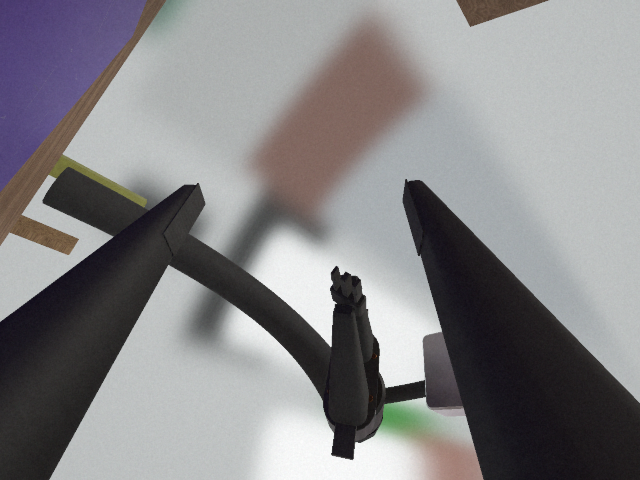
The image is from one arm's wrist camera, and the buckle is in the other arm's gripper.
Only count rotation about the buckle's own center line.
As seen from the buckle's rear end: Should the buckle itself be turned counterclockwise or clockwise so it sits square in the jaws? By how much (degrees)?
clockwise, 26.1 deg
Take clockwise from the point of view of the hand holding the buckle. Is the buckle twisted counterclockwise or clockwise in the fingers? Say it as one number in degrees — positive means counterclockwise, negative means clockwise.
26.1
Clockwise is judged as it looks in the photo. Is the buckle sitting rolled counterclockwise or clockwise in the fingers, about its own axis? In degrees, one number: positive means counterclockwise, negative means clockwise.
-26.1
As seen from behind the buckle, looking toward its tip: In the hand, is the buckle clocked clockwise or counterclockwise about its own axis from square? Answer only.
counterclockwise
